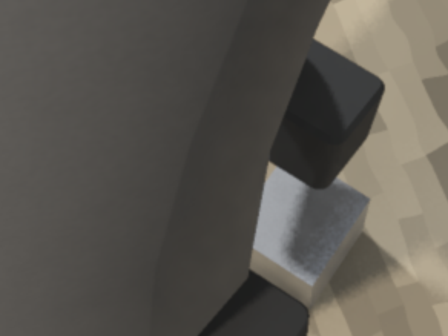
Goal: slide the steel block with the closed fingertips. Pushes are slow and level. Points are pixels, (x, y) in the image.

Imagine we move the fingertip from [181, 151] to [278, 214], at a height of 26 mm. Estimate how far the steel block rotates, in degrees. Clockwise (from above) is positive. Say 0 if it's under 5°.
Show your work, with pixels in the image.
In the image, it goes mostly right.
The center of mass is at [300, 231].
The push's line passes through the center of mass.
Pushing right, through the center of mass, slides it with almost no turn.
Answer: 0
